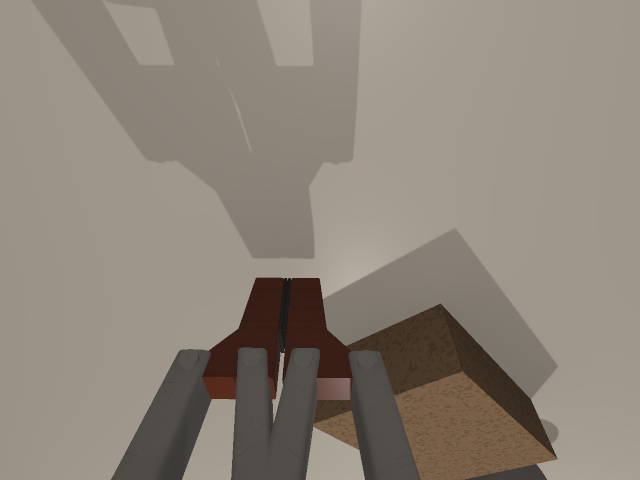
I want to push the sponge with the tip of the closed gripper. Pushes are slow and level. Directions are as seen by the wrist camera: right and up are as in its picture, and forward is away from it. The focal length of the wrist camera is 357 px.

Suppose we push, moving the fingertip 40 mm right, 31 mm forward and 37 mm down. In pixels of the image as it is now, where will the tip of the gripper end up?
(394, 370)

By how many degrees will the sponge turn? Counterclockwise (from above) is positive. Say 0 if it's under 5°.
0
